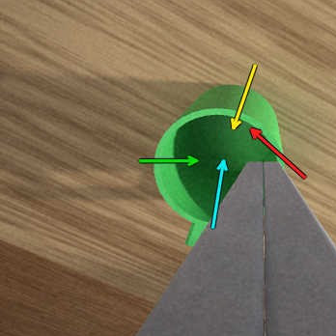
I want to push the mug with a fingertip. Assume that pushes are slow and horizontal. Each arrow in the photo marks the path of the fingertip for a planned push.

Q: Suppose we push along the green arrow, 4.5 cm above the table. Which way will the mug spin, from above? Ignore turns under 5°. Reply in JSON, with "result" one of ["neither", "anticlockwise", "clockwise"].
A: {"result": "neither"}
